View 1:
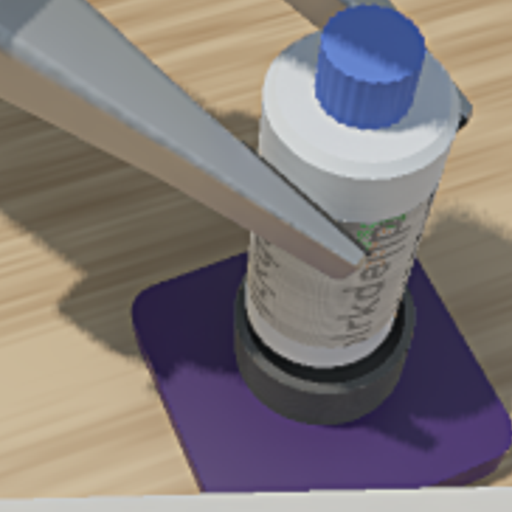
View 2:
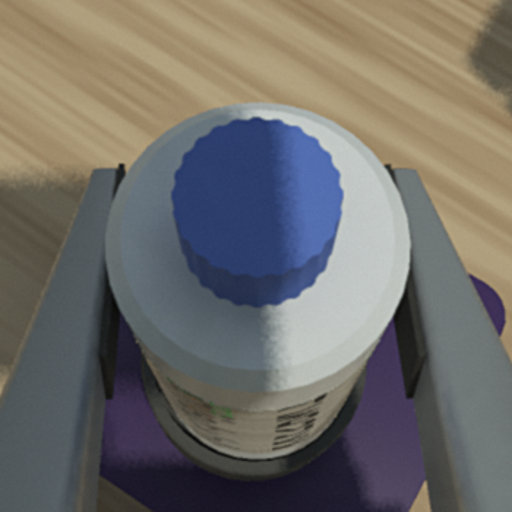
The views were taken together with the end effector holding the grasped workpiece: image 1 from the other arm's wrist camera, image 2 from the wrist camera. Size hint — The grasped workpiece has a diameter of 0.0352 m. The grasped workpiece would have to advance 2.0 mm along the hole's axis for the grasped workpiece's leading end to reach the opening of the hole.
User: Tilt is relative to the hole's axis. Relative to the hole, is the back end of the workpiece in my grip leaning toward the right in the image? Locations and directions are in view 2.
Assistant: No
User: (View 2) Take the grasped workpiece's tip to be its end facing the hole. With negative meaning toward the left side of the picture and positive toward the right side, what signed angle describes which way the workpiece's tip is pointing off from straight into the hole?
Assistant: +2°
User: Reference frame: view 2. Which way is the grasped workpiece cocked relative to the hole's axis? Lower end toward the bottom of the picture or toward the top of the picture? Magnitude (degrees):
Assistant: Down, 1 deg
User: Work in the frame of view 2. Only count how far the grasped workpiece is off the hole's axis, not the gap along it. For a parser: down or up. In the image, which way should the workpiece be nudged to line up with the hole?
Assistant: up
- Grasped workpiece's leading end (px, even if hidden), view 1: [319, 304]
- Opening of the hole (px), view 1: [325, 310]
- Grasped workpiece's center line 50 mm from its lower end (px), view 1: [346, 176]
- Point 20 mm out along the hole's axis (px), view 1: [331, 267]
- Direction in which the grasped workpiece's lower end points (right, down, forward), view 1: [-0.08, 0.49, 0.87]
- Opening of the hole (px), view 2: [254, 356]
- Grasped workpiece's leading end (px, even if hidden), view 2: [256, 362]
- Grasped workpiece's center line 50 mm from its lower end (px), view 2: [256, 290]
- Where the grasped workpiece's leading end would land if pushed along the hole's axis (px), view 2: [255, 363]
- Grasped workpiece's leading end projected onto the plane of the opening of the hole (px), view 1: [319, 308]
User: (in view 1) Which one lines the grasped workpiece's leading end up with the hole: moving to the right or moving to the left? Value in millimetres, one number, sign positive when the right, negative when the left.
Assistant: 1
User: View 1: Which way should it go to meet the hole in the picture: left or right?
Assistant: Right
